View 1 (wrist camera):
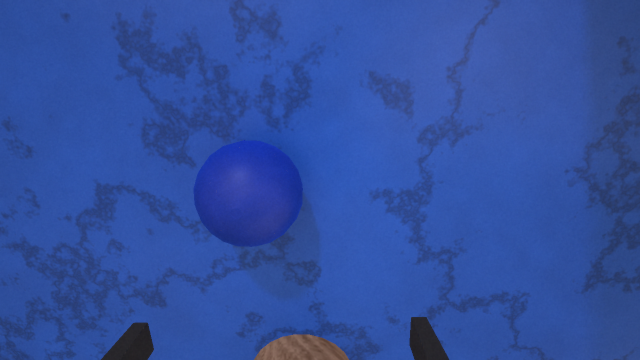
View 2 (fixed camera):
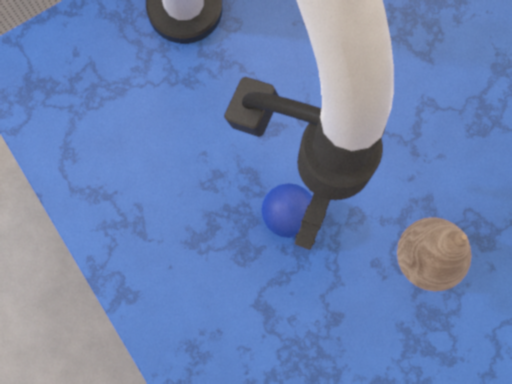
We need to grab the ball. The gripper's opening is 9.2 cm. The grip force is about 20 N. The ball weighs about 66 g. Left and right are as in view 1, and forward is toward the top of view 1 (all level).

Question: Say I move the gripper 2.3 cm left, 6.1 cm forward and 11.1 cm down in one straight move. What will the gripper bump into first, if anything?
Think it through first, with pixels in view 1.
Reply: Path of the gripper's tip: [279, 334] to [262, 125]
Height above the table: 10.6 cm to -0.6 cm
After 12.3 cm, a finger hits the table at [181, 123].
Answer: The table

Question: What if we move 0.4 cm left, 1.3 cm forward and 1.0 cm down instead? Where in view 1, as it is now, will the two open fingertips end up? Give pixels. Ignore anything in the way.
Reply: [151, 287] and [395, 281]

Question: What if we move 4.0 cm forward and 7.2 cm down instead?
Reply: [210, 174] and [379, 169]
